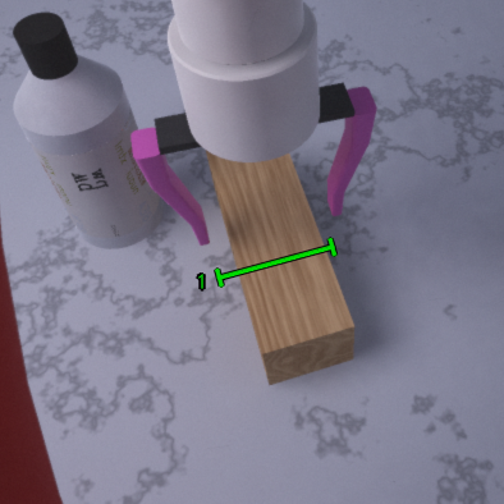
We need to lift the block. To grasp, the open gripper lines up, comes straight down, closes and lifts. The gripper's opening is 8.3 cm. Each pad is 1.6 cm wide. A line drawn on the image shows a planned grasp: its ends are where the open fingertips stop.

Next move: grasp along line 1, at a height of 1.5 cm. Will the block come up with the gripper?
Yes.
